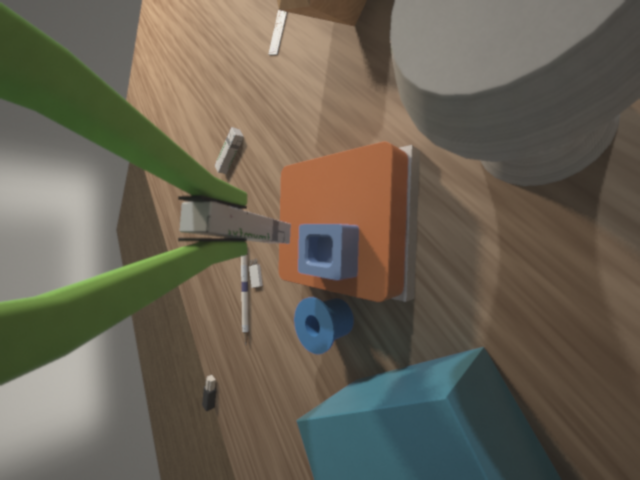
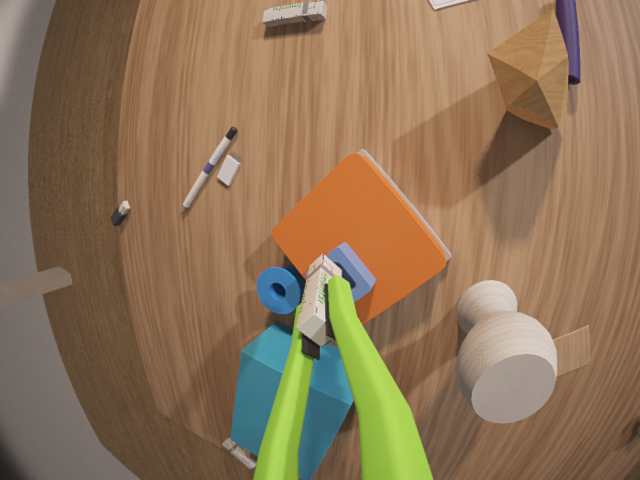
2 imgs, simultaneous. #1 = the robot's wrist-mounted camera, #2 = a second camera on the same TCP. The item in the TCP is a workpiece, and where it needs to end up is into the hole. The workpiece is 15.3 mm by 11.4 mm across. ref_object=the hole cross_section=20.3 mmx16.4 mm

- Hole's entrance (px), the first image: (318, 250)
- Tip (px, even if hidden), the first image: (279, 233)
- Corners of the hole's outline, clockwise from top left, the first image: (306, 236), (331, 237), (330, 265), (306, 262)
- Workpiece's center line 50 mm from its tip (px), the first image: (209, 219)
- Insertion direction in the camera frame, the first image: [0.69, 0.00, 0.73]
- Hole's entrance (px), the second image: (337, 281)
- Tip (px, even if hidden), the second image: (325, 268)
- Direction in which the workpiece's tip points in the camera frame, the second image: [0.06, -0.36, 0.93]
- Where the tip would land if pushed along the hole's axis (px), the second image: (336, 259)
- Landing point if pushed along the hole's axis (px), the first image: (305, 234)

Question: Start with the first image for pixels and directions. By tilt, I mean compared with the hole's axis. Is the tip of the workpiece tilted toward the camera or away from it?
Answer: away

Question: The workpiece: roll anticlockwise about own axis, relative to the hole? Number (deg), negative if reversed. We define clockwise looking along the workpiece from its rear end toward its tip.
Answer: 2

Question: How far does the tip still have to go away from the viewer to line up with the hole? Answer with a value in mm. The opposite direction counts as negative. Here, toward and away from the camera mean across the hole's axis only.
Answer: -10.9

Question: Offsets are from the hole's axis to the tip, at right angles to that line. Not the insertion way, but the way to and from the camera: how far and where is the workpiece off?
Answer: 10.9 mm too far from the camera
